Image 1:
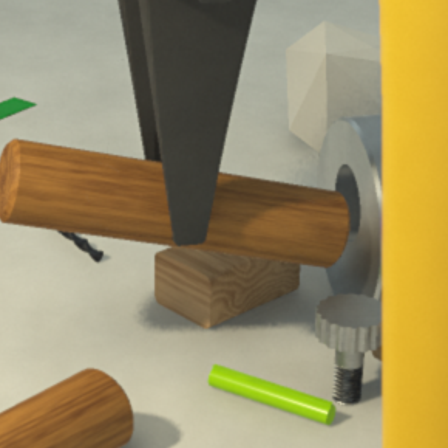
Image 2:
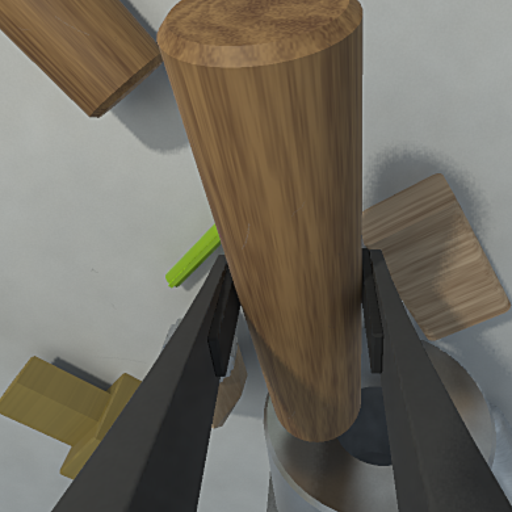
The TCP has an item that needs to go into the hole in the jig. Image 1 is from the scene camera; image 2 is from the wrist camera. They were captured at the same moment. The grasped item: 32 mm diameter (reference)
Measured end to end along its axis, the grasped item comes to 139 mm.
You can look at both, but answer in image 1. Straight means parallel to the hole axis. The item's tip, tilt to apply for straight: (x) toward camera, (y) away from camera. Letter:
x
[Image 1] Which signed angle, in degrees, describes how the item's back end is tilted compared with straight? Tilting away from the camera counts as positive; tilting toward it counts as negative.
-8°
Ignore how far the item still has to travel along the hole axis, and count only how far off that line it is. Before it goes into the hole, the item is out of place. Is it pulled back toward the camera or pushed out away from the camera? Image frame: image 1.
Pulled back
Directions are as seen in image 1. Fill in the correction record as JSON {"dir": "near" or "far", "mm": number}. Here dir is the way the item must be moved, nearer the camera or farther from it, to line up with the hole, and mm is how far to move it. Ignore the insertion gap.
{"dir": "far", "mm": 19.7}
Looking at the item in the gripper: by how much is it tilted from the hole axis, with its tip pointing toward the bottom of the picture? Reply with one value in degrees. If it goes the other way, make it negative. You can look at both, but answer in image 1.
12
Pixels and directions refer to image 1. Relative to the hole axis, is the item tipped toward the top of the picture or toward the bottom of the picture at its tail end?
Up
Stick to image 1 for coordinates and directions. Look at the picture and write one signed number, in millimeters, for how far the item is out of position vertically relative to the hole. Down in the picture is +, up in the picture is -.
+10.8 mm
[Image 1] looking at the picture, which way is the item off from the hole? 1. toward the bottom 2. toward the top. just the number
1
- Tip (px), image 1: (334, 230)
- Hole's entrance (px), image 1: (347, 203)
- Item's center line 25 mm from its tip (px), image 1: (279, 221)
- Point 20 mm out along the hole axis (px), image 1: (302, 206)
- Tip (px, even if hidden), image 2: (317, 398)
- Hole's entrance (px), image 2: (378, 423)
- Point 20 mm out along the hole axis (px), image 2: (379, 386)
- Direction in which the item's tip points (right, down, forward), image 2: [0.09, 0.70, 0.70]
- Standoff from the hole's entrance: 13.1 mm
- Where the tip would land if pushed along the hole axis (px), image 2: (318, 421)
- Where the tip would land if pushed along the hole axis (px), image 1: (364, 227)
